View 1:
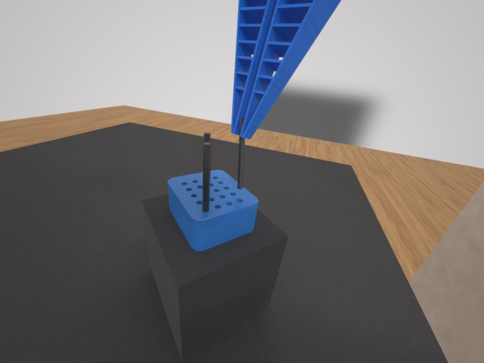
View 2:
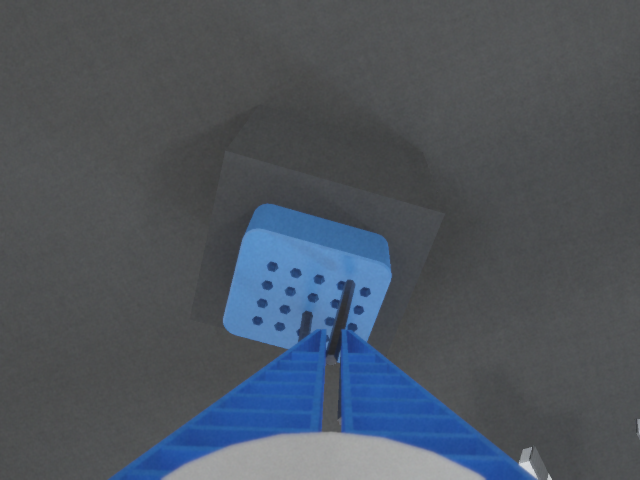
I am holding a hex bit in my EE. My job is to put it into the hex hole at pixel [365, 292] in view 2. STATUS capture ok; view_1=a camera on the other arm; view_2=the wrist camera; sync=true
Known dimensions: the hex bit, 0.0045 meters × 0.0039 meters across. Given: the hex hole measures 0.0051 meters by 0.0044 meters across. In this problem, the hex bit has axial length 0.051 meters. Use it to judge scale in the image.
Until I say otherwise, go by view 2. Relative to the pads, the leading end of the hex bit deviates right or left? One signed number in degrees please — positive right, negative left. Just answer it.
7.6
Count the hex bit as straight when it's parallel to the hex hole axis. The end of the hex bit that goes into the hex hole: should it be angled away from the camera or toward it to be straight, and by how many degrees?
Toward the camera, 1.8°
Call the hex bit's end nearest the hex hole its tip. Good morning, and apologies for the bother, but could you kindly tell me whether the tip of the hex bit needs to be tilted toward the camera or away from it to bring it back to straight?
Toward
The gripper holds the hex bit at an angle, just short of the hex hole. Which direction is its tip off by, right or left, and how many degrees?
Right, 6.1 degrees
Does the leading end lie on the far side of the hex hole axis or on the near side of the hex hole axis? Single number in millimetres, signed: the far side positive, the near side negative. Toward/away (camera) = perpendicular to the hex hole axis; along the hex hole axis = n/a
-6.8
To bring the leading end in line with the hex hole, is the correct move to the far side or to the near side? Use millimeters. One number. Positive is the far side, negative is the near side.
6.8
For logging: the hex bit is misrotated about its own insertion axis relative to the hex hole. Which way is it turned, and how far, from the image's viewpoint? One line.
counterclockwise 15.1 degrees
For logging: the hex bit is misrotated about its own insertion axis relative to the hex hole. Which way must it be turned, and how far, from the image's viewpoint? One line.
clockwise 15.1 degrees
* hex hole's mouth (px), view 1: (239, 200)
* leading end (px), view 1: (240, 188)
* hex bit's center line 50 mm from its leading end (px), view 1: (242, 120)
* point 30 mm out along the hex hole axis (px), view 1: (244, 162)
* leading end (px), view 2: (350, 283)
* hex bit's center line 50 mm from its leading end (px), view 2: (331, 358)
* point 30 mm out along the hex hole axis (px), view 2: (366, 335)
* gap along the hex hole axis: 5.0 mm
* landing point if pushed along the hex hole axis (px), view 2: (350, 277)
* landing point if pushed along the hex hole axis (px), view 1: (239, 193)
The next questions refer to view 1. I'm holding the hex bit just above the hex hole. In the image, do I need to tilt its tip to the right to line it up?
No
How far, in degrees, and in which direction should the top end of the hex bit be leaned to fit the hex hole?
3.9° to the right
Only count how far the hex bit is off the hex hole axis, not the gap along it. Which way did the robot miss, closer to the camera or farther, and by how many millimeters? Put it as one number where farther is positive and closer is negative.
+9.0 mm
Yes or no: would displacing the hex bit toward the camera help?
Yes
